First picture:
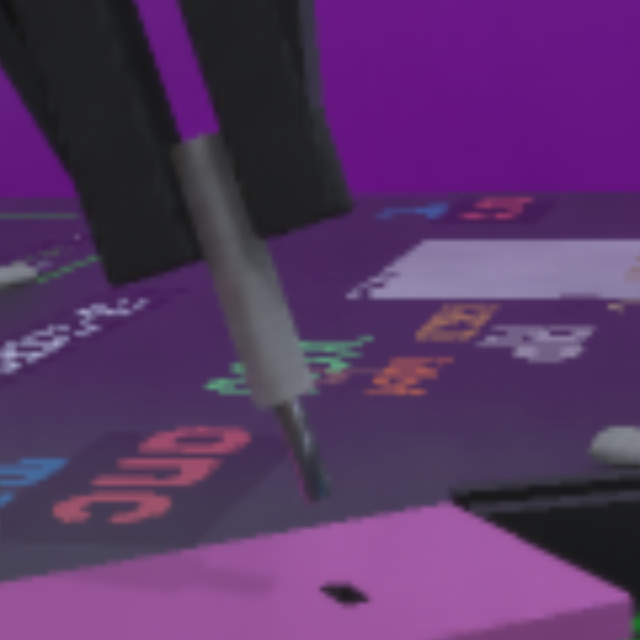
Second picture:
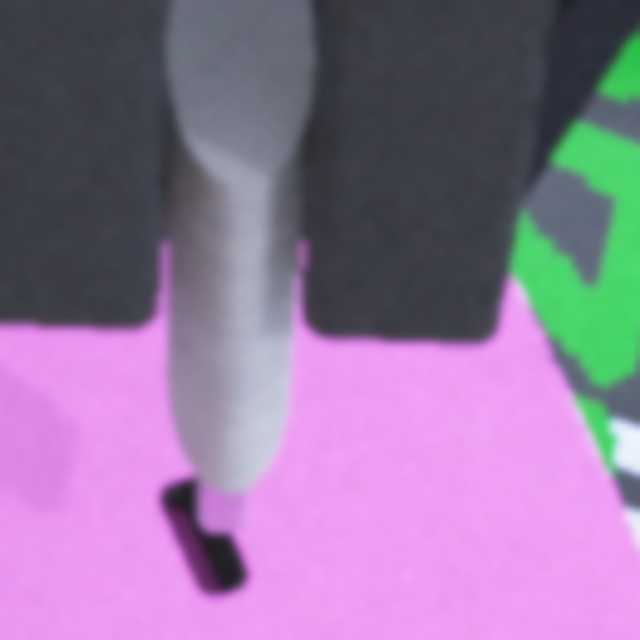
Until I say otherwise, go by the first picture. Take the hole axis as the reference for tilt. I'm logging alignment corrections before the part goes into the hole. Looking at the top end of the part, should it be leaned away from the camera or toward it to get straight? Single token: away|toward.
toward
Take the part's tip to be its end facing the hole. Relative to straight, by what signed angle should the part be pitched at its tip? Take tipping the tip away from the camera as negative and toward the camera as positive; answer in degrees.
-7.8°
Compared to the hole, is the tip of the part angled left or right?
Right.
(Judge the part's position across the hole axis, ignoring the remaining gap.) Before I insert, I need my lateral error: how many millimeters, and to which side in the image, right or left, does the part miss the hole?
1.9 mm, left
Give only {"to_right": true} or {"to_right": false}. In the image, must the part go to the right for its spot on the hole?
{"to_right": true}
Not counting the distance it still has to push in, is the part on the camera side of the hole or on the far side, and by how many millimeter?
On the camera side, 0.8 mm.
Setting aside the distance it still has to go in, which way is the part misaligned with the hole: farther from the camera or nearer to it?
Nearer
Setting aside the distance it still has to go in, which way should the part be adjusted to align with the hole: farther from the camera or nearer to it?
Farther
